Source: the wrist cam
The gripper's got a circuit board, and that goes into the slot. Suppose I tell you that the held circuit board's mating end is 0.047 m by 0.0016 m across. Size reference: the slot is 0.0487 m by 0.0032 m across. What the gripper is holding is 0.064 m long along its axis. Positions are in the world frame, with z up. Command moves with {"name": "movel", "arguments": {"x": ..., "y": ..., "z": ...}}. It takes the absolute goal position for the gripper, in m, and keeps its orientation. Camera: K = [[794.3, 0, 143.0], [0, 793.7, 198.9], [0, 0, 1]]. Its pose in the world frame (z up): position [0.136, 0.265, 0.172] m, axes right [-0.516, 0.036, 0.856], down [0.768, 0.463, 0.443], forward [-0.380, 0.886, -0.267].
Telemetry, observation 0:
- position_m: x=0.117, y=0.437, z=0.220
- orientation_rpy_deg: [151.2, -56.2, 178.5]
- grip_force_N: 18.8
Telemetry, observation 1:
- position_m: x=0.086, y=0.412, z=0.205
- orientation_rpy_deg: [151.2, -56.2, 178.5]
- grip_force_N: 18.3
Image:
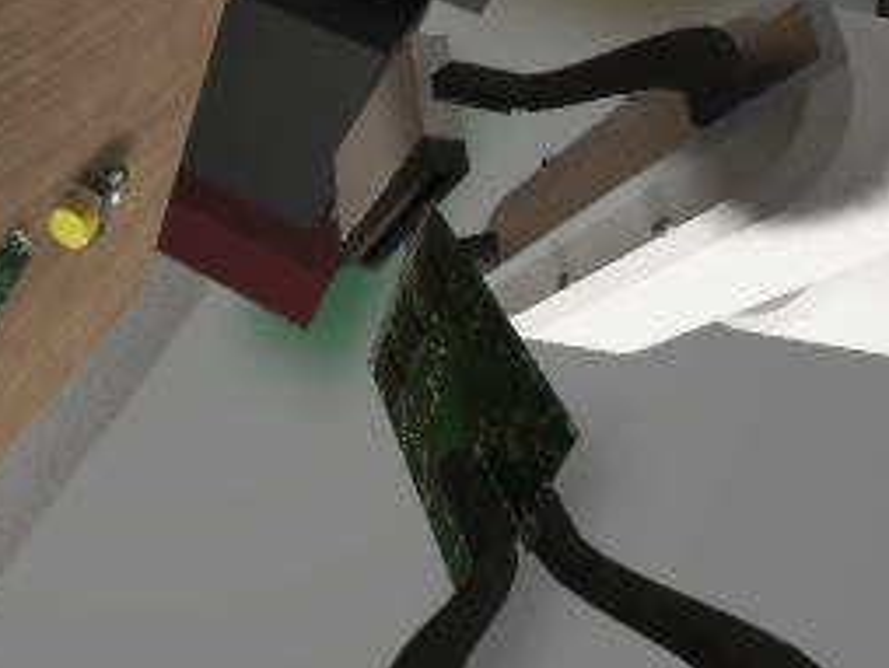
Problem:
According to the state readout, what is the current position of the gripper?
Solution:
x=0.086, y=0.412, z=0.205

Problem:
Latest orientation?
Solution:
[151.2, -56.2, 178.5]
